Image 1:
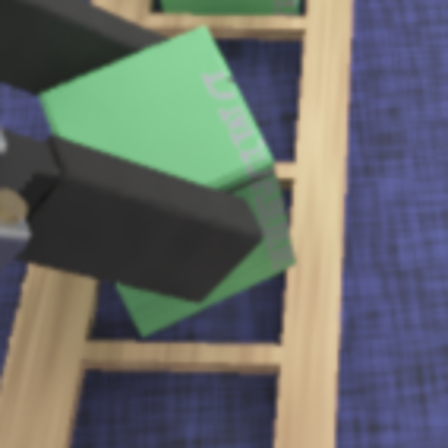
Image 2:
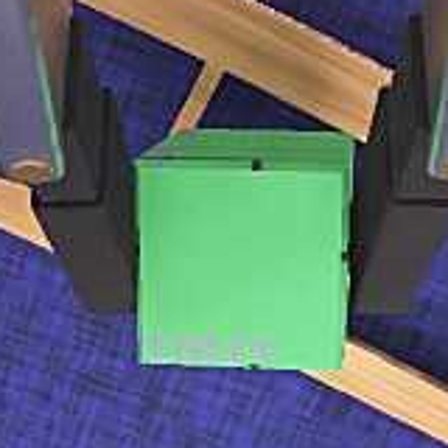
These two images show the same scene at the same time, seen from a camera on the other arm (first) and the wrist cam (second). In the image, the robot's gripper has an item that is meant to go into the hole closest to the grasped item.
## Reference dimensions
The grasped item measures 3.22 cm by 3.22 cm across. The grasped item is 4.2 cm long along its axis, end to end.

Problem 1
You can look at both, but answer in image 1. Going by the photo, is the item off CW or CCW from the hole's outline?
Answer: It's off 27° CCW.
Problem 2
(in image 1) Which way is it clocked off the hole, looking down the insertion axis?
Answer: Counterclockwise
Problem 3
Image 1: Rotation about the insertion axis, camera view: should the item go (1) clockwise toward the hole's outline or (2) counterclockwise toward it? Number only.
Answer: 1
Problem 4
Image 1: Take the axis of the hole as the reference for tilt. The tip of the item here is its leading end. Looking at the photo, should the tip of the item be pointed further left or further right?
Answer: It should be pointed further left.
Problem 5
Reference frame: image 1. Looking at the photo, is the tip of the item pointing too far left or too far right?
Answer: It's pointing too far right.
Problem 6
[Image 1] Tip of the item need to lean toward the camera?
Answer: Yes
